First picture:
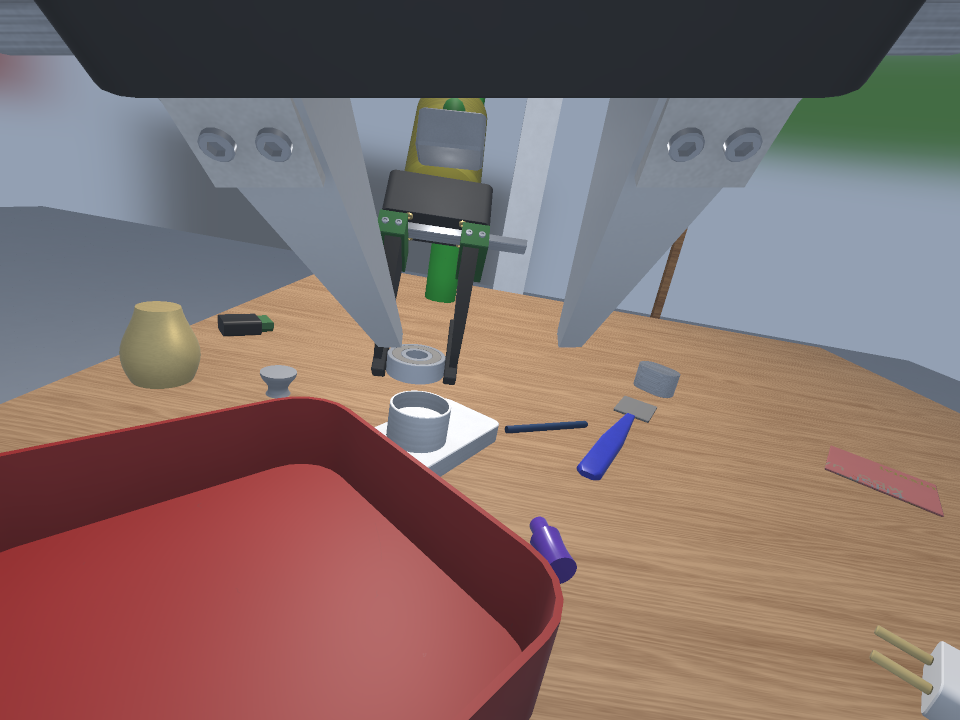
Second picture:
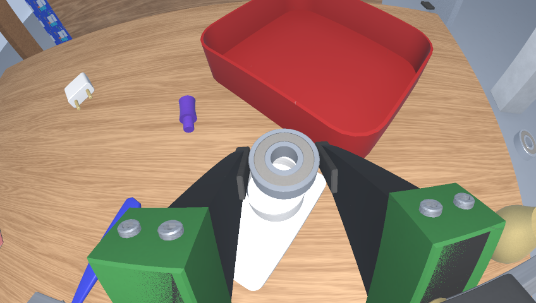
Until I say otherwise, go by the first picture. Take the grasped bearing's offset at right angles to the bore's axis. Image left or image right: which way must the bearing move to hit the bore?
Image right
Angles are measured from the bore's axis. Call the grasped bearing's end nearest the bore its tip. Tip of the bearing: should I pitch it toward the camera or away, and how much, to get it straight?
Toward, 2°
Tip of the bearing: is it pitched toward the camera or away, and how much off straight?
Away, 2°
